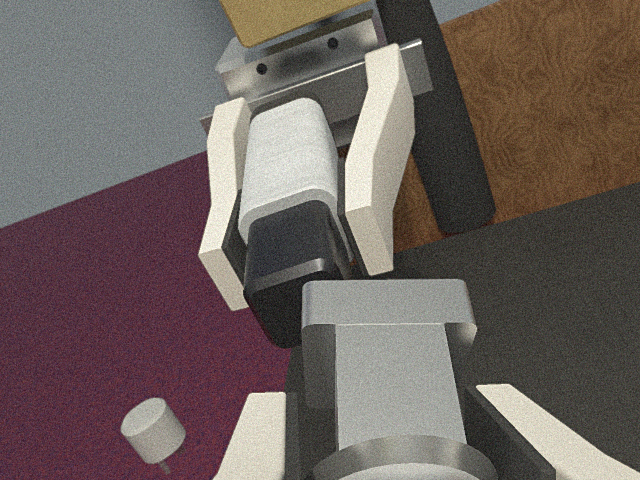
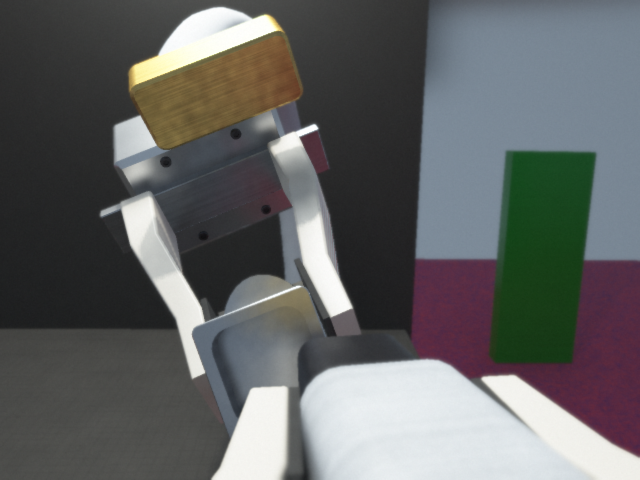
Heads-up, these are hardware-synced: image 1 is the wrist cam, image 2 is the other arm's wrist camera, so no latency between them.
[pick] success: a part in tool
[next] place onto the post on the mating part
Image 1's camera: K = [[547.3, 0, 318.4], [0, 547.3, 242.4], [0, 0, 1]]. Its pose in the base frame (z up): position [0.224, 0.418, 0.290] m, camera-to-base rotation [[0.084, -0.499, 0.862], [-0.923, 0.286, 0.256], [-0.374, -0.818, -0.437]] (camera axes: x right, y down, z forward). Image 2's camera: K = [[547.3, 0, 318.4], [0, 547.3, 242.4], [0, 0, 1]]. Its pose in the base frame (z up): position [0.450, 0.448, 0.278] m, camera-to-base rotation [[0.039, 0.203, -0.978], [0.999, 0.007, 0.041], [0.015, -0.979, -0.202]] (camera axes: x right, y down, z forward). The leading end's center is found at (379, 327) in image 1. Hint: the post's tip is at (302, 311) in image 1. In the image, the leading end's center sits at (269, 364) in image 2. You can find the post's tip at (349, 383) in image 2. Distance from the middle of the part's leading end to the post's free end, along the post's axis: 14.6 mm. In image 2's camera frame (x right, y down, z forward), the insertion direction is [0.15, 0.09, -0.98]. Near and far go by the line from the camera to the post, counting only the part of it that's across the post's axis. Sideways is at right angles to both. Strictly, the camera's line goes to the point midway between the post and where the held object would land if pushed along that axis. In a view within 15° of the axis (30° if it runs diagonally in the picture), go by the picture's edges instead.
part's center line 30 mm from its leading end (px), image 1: (392, 466)
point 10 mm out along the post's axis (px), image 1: (304, 340)
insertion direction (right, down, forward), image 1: [-0.06, -0.56, 0.83]
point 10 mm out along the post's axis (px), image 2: (341, 370)
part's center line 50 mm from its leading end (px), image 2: (280, 345)
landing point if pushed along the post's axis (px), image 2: (273, 384)
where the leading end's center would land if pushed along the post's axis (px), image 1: (370, 285)
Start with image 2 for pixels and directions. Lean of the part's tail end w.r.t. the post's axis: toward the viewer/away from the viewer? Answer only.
away
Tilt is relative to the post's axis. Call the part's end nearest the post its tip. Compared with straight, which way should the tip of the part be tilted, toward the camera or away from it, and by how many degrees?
Away from the camera, 12°
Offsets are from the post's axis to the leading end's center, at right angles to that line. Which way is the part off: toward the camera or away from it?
Toward the camera, 7 mm.
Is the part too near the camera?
Yes
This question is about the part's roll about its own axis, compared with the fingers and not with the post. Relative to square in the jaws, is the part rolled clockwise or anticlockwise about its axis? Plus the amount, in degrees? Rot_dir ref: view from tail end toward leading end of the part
anticlockwise, 2°
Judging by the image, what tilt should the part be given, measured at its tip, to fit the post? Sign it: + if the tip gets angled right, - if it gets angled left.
4°
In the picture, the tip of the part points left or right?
left
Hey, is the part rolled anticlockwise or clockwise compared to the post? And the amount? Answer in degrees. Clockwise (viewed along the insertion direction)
clockwise, 19°
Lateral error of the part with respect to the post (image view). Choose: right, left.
Left
